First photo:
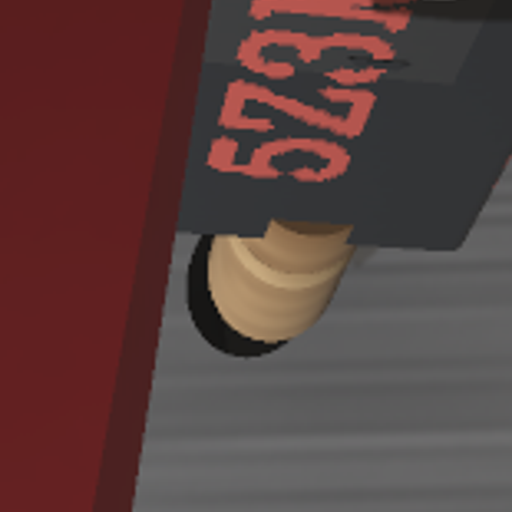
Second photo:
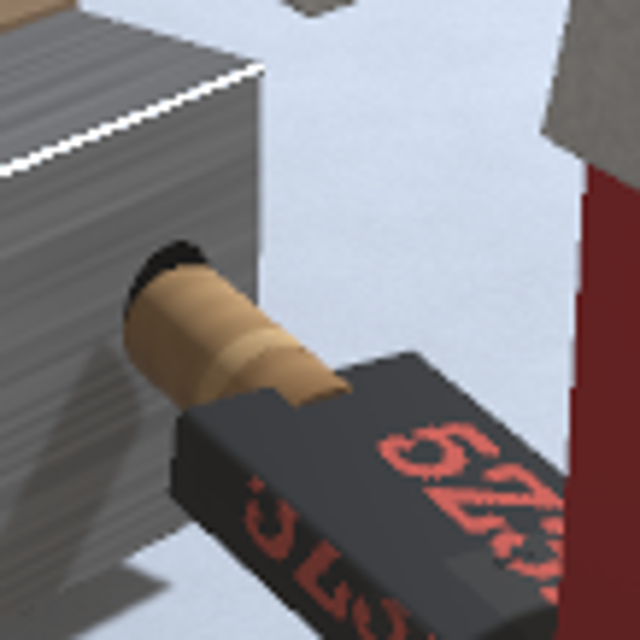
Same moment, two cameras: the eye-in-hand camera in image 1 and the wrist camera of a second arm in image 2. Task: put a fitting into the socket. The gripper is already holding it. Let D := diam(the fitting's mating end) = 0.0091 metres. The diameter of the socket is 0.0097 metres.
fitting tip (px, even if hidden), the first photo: (273, 267)
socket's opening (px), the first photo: (255, 274)
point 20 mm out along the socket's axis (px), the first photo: (203, 199)
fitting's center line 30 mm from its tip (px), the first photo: (349, 74)
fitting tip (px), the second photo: (174, 319)
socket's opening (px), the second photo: (168, 305)
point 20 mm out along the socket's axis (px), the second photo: (381, 383)
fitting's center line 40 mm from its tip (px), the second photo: (503, 607)
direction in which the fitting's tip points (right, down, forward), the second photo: [-0.47, -0.54, 0.70]
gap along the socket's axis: 2.1 mm
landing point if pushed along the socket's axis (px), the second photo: (153, 312)
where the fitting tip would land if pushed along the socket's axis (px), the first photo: (278, 273)

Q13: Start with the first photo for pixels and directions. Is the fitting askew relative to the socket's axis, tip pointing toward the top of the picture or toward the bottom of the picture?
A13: down

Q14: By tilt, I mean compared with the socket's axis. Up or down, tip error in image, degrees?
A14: Down 7°

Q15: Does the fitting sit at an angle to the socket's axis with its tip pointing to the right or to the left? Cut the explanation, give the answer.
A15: left

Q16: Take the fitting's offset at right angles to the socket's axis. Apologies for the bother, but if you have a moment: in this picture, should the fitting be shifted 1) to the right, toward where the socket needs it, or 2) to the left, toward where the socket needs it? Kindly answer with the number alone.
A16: 2
